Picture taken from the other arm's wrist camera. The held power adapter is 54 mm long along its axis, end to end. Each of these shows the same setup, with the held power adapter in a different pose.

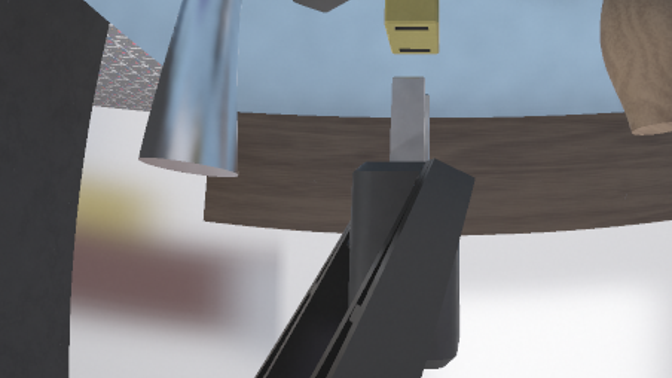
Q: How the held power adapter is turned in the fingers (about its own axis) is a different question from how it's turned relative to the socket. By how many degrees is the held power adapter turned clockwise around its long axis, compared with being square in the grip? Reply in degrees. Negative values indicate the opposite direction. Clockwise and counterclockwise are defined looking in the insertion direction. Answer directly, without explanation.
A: -23
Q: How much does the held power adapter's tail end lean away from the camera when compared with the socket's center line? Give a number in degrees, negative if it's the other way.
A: 0
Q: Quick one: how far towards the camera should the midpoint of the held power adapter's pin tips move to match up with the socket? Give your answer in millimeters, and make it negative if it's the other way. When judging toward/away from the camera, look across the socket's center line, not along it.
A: 0.1
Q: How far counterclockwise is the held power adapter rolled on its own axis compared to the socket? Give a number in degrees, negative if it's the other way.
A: 3
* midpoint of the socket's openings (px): (413, 40)
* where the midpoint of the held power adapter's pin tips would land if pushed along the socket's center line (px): (413, 40)
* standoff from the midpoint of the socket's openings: 10.2 mm

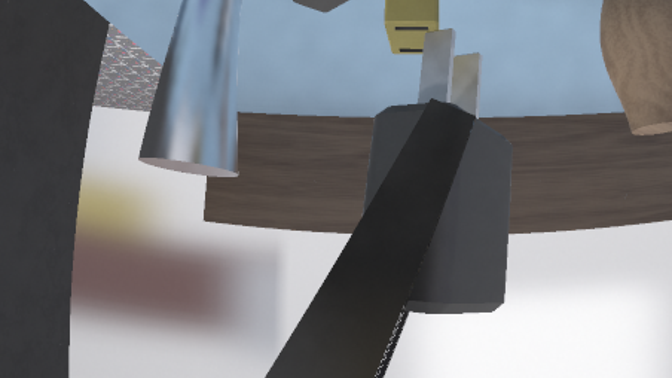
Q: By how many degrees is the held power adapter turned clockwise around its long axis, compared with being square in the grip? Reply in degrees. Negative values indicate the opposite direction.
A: -28
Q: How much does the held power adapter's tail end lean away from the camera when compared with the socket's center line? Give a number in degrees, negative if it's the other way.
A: -3
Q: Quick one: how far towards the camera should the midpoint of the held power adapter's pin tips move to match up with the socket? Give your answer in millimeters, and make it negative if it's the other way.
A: -0.6
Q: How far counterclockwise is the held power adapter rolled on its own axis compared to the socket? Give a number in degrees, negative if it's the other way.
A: 28
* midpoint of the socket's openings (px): (413, 40)
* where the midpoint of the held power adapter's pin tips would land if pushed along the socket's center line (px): (454, 39)
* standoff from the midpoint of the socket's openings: 0.9 mm

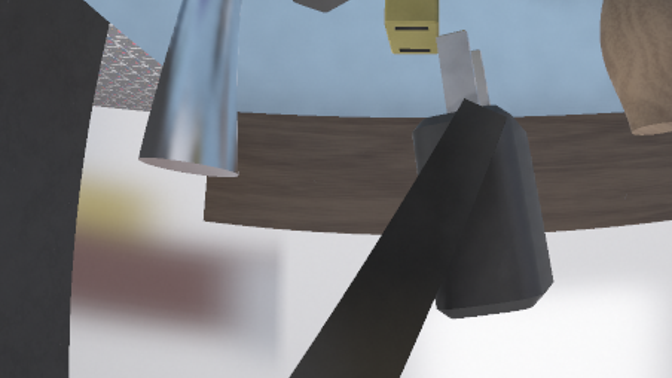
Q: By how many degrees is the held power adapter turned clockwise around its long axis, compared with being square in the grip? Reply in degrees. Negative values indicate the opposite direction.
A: -16
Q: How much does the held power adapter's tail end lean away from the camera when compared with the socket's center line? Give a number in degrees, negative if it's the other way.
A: -1
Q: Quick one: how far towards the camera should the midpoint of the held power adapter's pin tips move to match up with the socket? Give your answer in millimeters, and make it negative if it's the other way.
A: -0.2
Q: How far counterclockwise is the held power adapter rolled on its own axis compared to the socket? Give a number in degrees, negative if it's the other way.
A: 16
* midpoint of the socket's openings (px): (413, 40)
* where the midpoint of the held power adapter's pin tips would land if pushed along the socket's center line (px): (459, 40)
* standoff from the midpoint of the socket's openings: 0.7 mm

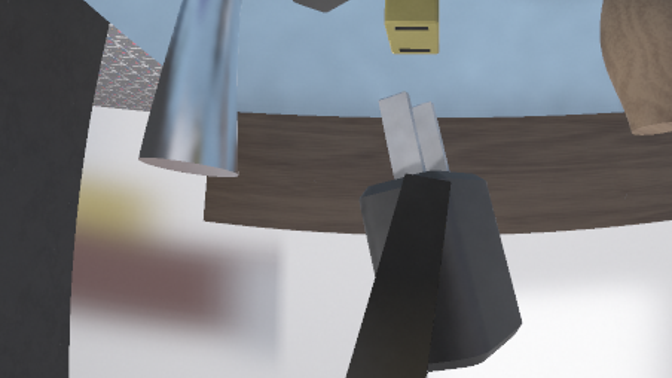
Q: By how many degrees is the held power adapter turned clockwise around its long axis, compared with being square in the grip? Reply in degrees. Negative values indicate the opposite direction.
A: -22
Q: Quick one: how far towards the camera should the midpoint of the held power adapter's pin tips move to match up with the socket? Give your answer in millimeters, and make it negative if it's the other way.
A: 4.7
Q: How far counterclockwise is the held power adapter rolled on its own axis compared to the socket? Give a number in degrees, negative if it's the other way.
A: 22
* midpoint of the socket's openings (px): (413, 40)
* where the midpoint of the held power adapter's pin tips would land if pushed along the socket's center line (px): (408, 47)
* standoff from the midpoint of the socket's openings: 12.0 mm

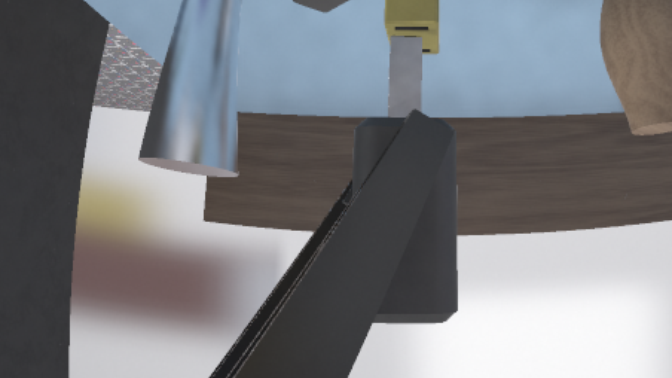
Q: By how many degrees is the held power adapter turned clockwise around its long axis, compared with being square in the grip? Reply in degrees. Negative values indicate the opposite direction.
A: -10
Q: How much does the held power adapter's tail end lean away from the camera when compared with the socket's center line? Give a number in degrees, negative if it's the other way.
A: 2
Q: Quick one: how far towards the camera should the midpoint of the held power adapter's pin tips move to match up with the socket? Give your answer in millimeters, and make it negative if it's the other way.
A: -0.9
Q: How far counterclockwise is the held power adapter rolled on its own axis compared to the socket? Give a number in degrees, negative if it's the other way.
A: -6
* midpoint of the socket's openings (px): (413, 40)
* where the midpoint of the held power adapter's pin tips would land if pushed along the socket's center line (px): (405, 38)
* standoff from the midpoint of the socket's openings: 1.8 mm

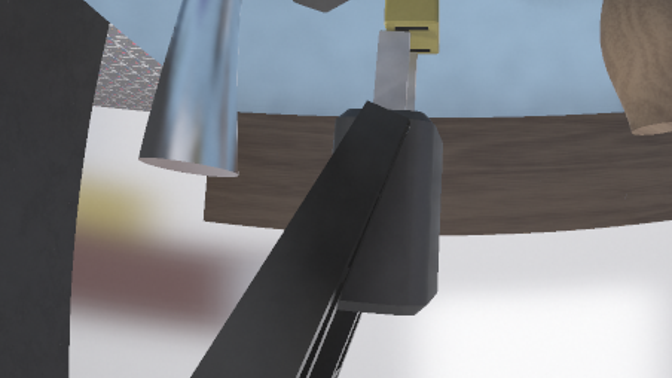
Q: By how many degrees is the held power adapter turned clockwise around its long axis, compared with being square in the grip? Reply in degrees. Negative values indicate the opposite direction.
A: -3
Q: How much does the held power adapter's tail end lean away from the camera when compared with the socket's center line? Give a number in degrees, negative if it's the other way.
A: 2
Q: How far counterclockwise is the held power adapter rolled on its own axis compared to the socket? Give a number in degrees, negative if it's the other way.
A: 4
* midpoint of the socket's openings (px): (413, 40)
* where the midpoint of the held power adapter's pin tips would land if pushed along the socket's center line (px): (399, 39)
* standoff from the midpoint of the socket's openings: 0.4 mm

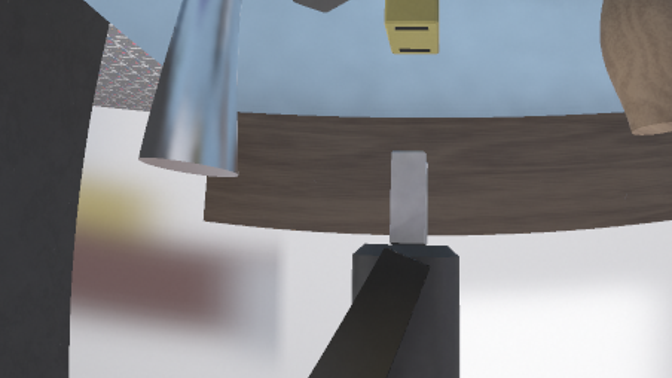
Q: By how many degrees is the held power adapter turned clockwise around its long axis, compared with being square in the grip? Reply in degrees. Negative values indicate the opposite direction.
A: 0
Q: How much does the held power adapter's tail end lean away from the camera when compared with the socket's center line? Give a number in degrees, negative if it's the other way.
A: 0
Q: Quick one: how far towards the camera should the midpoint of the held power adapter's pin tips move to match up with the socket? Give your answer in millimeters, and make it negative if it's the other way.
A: 0.0
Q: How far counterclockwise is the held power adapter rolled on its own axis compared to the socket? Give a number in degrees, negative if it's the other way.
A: 0
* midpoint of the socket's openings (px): (413, 40)
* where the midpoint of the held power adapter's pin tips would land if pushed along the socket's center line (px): (413, 40)
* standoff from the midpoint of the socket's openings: 25.0 mm

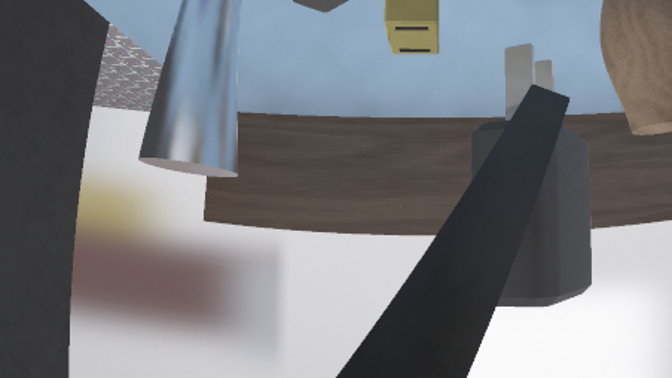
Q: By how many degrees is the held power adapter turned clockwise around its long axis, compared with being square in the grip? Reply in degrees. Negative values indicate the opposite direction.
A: -30
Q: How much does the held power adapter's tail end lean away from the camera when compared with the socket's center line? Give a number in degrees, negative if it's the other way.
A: 1
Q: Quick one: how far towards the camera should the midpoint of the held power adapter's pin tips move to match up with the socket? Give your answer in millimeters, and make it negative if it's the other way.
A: 9.6
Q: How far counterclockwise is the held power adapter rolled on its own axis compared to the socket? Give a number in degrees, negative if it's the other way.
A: 29
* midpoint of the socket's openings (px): (413, 40)
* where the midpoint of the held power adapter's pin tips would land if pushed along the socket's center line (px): (529, 52)
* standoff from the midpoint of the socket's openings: 0.3 mm
